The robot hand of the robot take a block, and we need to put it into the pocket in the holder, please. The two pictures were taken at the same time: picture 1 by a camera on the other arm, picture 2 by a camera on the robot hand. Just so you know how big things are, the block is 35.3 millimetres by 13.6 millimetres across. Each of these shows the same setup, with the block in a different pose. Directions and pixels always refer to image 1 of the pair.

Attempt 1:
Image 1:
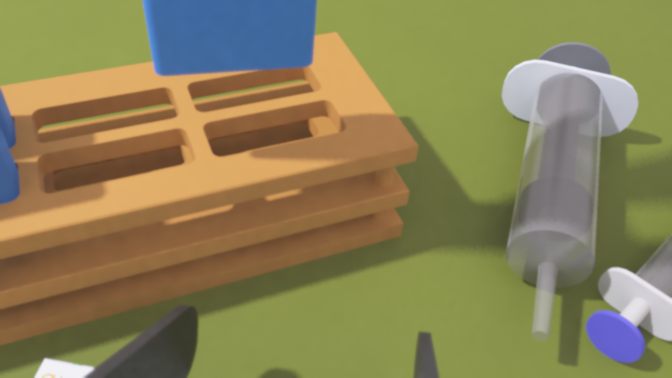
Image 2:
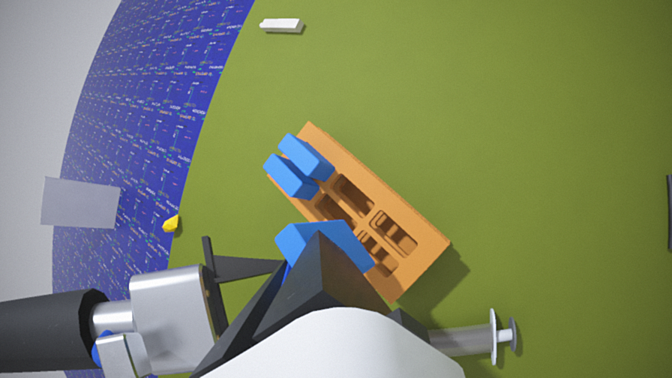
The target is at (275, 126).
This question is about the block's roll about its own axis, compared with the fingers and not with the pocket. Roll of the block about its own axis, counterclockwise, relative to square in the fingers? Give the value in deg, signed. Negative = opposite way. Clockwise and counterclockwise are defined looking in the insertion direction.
0
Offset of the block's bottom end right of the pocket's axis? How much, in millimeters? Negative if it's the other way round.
-9.5
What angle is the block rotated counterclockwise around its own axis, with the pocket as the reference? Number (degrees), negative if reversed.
-10
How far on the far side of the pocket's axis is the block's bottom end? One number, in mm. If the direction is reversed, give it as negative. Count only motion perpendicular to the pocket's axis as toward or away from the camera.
-3.5
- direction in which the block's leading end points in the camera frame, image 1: [-0.08, 0.66, 0.75]

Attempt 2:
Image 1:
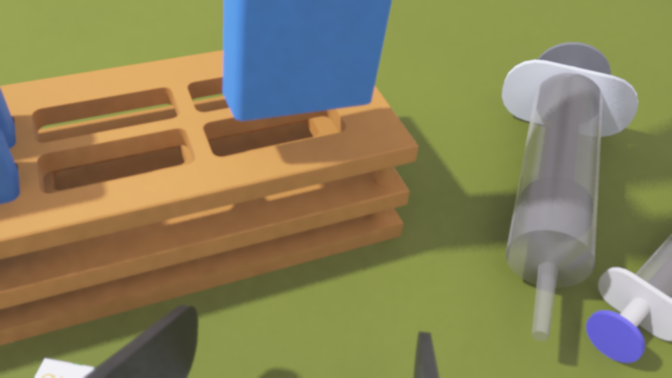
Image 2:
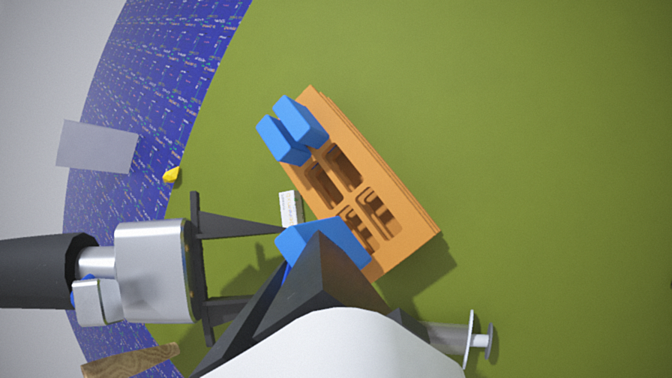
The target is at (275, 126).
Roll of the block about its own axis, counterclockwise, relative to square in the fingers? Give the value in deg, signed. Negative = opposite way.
0
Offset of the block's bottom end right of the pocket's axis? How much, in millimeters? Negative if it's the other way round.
5.8
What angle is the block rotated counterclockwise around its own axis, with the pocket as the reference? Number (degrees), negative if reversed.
0
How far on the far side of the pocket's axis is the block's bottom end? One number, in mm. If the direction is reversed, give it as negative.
-3.4
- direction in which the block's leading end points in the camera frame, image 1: [-0.13, 0.73, 0.67]

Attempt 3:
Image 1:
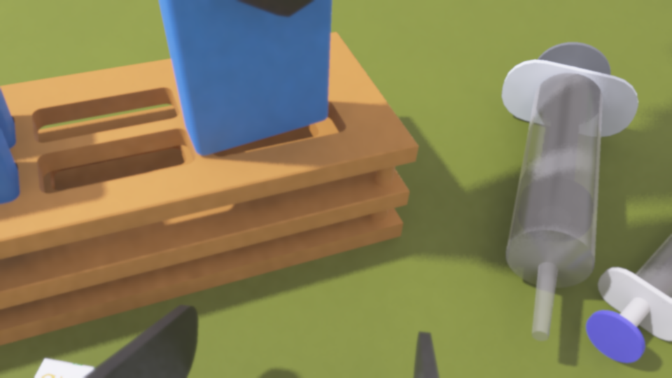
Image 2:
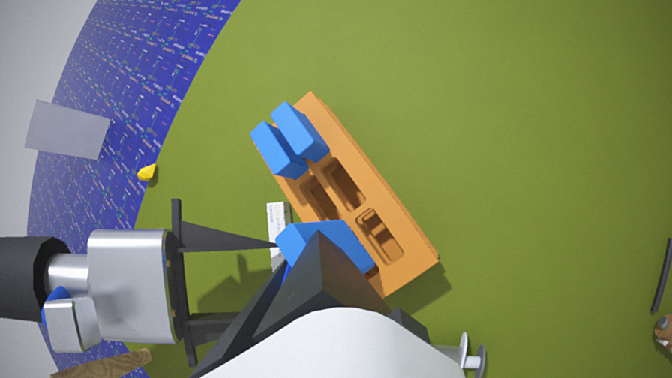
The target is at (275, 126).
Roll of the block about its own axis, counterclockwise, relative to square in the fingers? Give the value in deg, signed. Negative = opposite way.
0
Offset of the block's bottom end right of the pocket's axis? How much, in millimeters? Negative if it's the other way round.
-4.6
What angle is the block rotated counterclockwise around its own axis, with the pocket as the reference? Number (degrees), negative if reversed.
3
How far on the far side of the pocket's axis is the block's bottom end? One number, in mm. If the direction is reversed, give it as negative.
-0.3
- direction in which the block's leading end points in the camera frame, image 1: [-0.04, 0.62, 0.78]
